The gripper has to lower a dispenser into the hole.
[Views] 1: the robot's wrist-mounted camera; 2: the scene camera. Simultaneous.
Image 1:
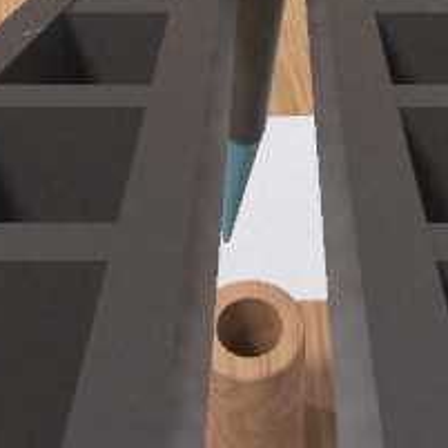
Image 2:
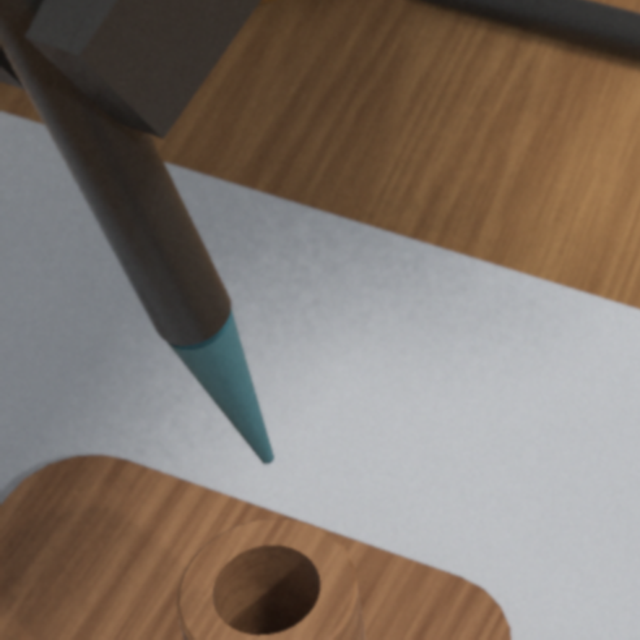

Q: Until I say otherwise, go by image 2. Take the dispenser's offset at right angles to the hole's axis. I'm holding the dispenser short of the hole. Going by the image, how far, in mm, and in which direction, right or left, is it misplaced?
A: 2.3 mm, right

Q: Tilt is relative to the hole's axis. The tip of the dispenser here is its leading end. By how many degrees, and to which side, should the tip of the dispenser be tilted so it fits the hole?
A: 10° to the left

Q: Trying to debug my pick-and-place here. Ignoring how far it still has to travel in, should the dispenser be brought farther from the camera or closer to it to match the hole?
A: Farther
